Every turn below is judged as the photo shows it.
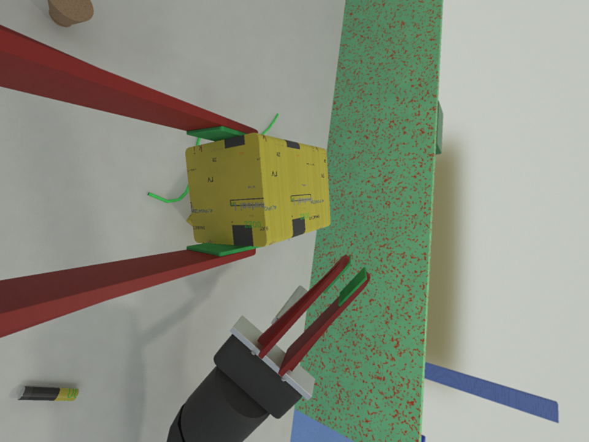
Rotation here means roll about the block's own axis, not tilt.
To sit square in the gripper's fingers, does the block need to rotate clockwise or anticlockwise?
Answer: clockwise
